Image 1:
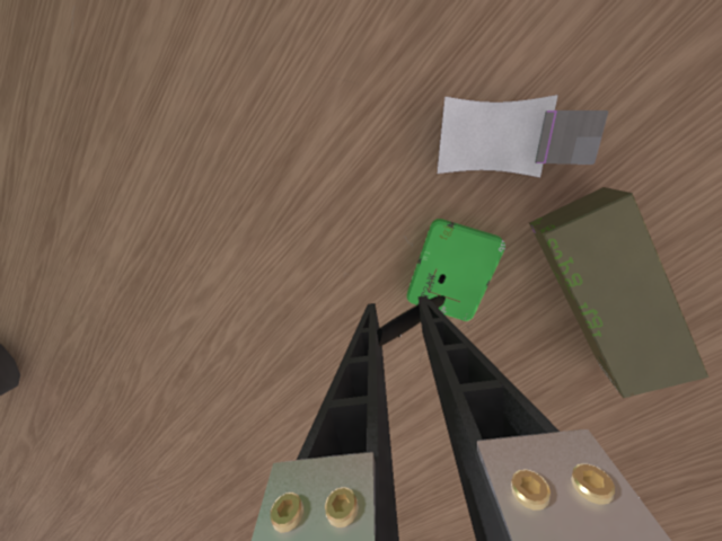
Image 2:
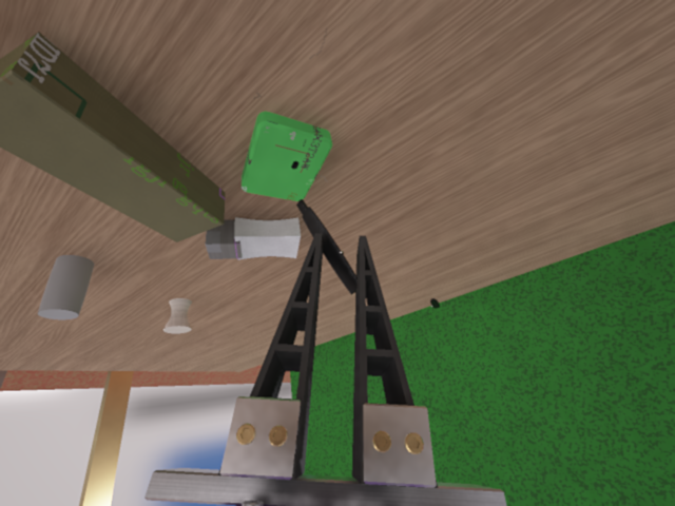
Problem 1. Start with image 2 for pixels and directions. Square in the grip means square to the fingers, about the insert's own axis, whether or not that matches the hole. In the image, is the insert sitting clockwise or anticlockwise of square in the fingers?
clockwise

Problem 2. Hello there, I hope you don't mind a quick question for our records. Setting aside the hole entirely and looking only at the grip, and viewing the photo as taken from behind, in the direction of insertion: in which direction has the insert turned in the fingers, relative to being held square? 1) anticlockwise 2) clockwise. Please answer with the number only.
2

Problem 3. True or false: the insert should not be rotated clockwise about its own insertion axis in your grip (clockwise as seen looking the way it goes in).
True

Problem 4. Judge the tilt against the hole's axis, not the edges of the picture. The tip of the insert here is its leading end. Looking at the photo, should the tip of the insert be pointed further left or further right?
It should be pointed further right.

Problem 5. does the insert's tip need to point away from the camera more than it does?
yes
